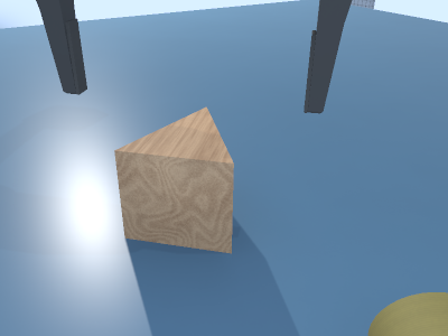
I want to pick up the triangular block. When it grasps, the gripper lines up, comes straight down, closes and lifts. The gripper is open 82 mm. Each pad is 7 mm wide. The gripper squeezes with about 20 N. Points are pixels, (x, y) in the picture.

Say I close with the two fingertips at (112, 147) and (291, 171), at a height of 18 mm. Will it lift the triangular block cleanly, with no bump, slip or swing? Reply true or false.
true
